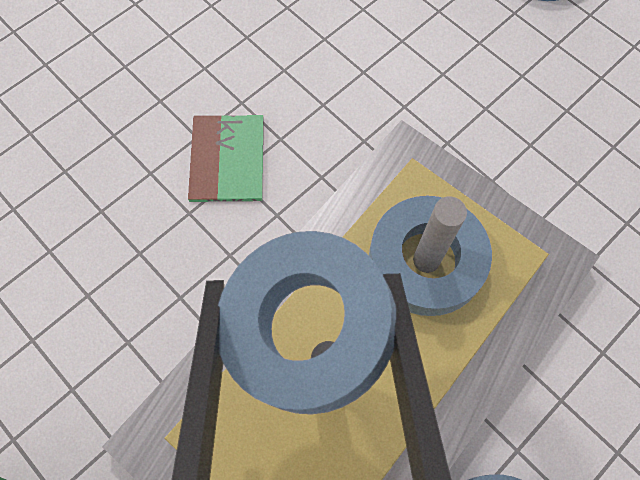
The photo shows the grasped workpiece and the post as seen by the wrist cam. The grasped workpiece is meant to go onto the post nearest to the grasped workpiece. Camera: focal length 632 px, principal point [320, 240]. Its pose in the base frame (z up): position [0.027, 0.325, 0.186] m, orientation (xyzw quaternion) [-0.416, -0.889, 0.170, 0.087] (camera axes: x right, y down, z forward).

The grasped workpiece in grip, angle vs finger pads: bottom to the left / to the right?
right
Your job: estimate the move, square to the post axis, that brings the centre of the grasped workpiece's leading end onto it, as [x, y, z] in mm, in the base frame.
[0.0, 4.8, 0.0]
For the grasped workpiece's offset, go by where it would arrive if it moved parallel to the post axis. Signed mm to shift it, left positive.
-3.7 mm
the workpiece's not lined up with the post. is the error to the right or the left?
to the left
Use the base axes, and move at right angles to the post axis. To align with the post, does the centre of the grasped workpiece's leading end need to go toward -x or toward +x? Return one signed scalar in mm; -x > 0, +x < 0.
0.0
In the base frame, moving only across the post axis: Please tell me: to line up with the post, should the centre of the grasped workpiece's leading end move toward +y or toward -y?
+y
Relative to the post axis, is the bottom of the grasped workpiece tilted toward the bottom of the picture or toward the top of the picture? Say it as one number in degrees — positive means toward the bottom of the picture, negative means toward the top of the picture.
0
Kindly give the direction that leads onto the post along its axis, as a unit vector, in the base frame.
[0.00, 0.00, -1.00]
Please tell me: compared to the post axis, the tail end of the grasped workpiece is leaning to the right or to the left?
left
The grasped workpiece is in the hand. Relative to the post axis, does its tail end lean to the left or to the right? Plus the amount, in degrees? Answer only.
left, 15°
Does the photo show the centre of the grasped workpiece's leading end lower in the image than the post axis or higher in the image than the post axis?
higher
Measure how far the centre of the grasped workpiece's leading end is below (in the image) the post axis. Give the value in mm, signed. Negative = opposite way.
-3.0
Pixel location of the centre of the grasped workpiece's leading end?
[312, 325]
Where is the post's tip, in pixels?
[328, 358]
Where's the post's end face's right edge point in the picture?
[346, 358]
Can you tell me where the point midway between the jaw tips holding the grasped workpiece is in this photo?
[304, 296]
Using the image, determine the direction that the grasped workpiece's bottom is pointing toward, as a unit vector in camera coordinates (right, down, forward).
[0.25, 0.36, 0.90]
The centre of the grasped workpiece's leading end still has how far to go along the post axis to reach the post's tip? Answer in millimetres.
Hard to tell when looking along the axis: roughly 13 to 28 mm. A look from the side would settle it.
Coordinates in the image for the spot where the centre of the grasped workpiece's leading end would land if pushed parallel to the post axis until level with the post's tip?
[311, 344]
